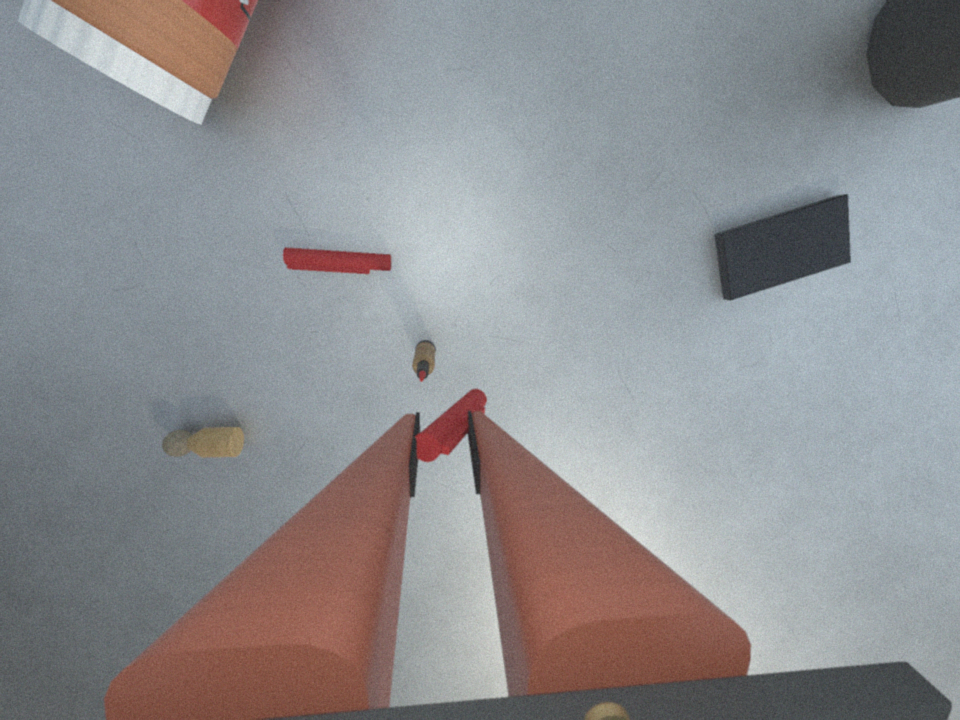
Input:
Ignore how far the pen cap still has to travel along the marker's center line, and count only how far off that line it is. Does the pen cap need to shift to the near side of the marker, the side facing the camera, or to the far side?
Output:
near

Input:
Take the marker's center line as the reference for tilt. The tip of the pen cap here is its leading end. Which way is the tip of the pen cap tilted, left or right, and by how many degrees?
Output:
Right, 20 degrees

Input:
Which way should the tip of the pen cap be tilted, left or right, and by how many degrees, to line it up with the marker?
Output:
Left, 20 degrees

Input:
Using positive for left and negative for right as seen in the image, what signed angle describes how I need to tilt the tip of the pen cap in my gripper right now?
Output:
20°

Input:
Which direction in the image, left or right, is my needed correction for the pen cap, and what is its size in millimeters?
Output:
Left, 23.4 mm

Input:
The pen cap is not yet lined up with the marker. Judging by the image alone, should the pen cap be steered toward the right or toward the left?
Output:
Toward the left

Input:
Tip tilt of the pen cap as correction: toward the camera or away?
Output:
As correction, the tip should be tilted 6° toward the camera.

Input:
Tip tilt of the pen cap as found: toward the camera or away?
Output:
As found, the tip is tilted 6° away from the camera.
